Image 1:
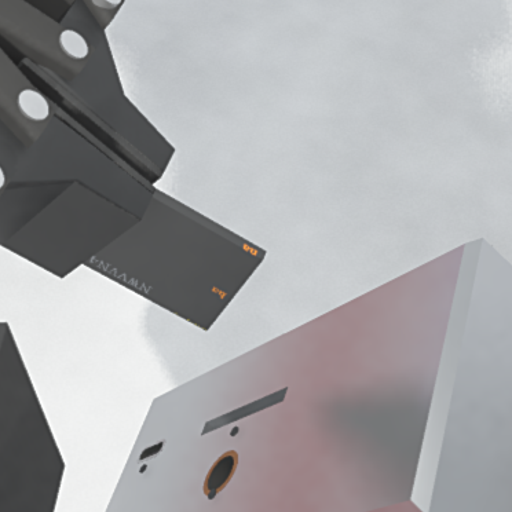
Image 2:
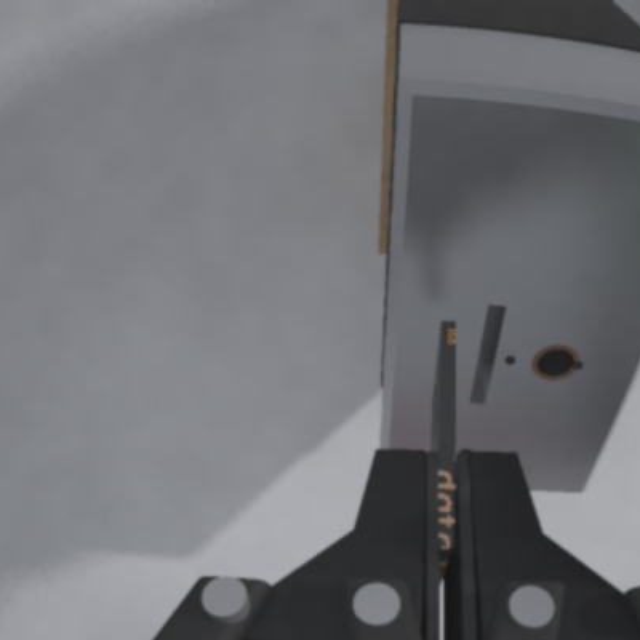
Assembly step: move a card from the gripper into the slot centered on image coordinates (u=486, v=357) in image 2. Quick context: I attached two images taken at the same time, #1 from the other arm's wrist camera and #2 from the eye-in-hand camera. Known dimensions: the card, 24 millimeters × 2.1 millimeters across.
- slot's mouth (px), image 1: (242, 412)
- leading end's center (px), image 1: (235, 293)
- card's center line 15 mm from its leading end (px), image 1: (158, 251)
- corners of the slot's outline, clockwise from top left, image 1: (205, 422), (288, 386), (283, 401), (200, 435)
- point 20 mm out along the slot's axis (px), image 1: (158, 352)
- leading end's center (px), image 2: (443, 364)
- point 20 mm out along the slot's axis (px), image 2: (495, 441)
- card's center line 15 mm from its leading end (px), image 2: (441, 455)
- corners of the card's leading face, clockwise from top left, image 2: (440, 319), (456, 320), (444, 402), (432, 401)
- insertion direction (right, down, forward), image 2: [0.06, -0.79, 0.61]
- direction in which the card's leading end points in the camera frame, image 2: [0.07, -0.92, 0.39]
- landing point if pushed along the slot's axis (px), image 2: (439, 296)
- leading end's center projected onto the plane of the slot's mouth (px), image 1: (304, 347)
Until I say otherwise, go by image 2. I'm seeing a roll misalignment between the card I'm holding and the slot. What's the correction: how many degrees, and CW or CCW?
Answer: 2.4° CW
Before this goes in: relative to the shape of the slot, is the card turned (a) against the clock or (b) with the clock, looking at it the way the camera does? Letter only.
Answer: a
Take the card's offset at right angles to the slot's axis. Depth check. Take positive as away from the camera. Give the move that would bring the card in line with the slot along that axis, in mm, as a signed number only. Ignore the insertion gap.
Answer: +15.3
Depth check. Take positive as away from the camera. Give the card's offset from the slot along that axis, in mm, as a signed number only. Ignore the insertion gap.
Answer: -15.3
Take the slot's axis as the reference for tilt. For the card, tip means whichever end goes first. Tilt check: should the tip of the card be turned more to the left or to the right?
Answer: left
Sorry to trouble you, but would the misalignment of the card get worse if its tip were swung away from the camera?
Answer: No
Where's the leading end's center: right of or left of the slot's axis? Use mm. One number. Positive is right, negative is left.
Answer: -7.4
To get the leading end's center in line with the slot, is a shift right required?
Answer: yes
